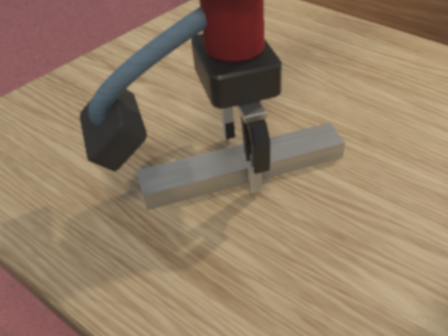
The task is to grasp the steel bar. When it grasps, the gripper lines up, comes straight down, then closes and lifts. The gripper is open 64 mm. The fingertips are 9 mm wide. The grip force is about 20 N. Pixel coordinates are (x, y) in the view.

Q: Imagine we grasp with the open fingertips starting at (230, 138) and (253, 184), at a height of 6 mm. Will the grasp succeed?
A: Yes
